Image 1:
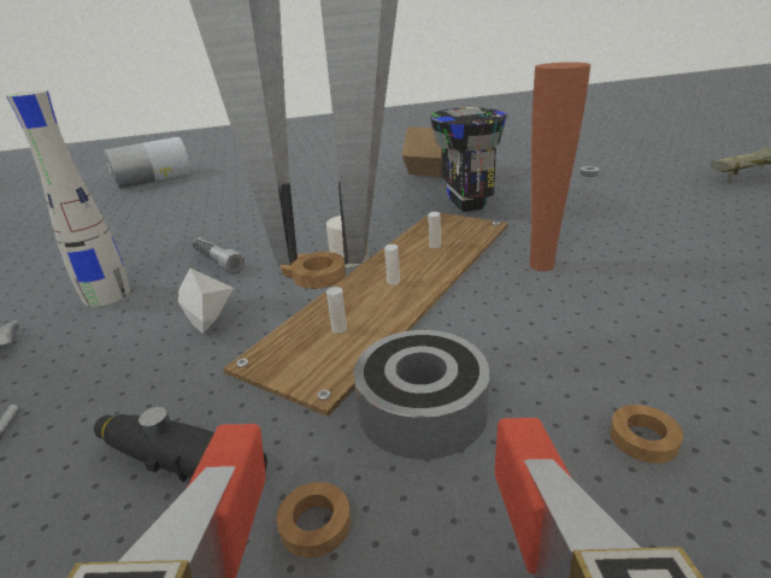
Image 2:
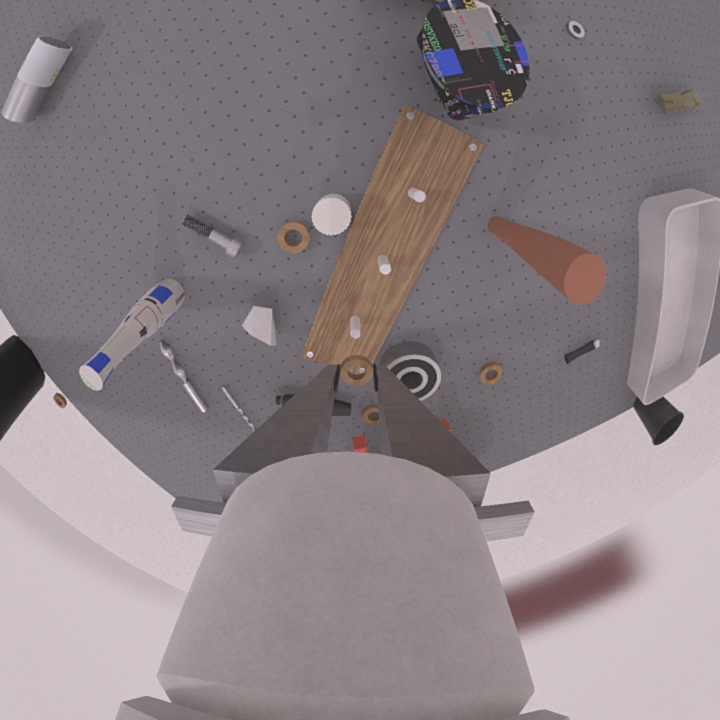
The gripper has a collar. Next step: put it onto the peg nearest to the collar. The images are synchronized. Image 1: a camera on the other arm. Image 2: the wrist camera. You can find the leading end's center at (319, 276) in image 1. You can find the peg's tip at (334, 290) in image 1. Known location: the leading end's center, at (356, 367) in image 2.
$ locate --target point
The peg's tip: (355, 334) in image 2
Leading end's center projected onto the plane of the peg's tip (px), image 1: (324, 309)
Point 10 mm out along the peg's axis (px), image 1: (331, 268)
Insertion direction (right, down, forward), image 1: [0.06, 0.87, 0.49]
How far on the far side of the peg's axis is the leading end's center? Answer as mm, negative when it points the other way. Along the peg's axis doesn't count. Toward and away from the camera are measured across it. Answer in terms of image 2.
15.2
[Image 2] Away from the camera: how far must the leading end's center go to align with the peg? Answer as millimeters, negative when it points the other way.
-15.2
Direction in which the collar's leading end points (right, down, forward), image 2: [-0.03, -0.58, 0.81]
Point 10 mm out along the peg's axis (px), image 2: (356, 342)
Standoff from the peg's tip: 14.9 mm
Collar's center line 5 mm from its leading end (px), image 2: (356, 372)
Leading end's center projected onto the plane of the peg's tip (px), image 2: (356, 354)
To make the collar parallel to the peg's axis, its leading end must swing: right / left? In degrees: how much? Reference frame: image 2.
0°
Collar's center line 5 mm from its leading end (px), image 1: (318, 264)
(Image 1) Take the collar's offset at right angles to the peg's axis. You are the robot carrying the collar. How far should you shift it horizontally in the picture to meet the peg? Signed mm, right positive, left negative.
+4.8 mm
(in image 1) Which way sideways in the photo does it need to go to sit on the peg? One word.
right
